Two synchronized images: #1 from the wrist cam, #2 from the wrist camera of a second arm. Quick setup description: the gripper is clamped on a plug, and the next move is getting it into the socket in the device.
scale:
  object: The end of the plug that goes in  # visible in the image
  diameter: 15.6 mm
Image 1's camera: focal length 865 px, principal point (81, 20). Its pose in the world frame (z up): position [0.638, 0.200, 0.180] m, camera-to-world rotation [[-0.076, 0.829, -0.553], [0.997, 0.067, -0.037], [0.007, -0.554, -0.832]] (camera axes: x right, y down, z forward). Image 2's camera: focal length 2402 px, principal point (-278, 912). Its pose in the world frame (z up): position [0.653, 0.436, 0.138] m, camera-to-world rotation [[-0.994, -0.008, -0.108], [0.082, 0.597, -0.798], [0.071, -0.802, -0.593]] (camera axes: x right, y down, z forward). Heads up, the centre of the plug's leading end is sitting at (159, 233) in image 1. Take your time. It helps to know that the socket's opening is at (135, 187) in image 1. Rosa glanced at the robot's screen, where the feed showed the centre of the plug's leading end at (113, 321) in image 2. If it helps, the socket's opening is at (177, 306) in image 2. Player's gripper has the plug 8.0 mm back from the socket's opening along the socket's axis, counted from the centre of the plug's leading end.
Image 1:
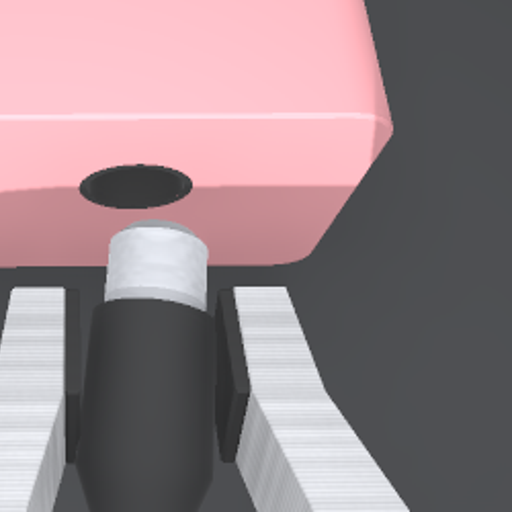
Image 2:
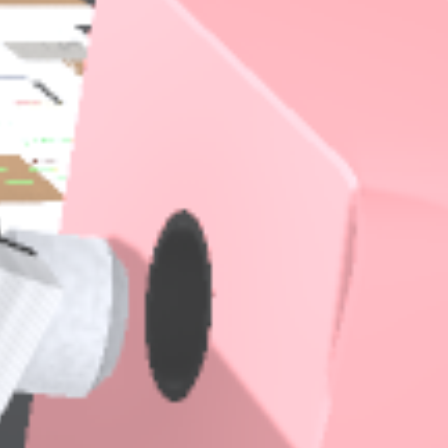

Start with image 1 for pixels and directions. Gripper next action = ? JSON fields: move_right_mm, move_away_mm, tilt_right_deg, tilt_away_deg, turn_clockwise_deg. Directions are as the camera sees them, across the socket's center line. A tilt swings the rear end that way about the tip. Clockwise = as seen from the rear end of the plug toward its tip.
{"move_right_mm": -3.5, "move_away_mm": -0.4, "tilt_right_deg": 7, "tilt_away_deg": 4, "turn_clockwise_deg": 0}
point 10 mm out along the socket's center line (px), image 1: (138, 246)
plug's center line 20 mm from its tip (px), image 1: (151, 360)
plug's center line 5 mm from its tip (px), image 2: (65, 316)
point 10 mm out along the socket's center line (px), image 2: (84, 306)
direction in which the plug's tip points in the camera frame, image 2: [0.99, 0.08, 0.11]
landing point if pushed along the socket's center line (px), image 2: (188, 321)
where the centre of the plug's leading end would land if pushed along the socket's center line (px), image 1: (156, 187)

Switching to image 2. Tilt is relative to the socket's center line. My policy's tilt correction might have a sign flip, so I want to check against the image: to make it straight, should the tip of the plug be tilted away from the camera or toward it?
The tip should be tilted away from the camera.

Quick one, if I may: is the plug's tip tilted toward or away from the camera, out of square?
Toward

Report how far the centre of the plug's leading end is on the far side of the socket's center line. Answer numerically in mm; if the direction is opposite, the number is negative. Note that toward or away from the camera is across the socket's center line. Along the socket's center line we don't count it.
-3

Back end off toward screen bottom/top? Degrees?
Toward screen top, 6°

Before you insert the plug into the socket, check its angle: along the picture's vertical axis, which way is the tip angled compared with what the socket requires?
Down
